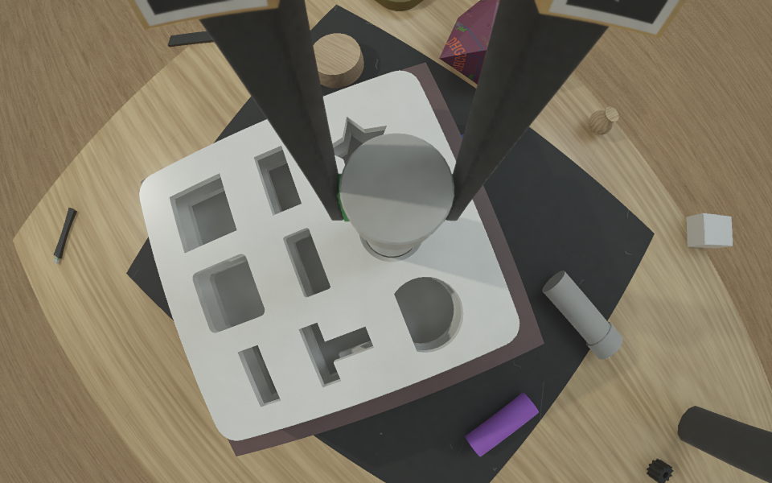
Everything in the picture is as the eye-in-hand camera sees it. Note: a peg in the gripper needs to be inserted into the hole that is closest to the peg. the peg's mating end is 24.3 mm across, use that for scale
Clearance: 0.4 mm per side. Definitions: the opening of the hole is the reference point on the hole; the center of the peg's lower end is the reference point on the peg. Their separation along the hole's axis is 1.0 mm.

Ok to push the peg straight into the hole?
Yes. It's lined up and straight, so slide it straight in.

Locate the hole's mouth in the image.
[391, 228]

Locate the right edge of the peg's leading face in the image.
[419, 228]

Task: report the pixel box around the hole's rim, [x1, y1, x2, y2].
[363, 200, 420, 257]

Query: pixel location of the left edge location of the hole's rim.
[363, 228]

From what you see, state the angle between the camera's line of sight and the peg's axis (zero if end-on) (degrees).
7.1°

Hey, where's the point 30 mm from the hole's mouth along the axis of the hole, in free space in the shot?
[392, 219]

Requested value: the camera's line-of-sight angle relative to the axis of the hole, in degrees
7.0°

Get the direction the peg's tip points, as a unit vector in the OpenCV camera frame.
[0.00, 0.09, 1.00]

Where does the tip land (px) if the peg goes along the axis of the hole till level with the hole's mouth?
[391, 229]
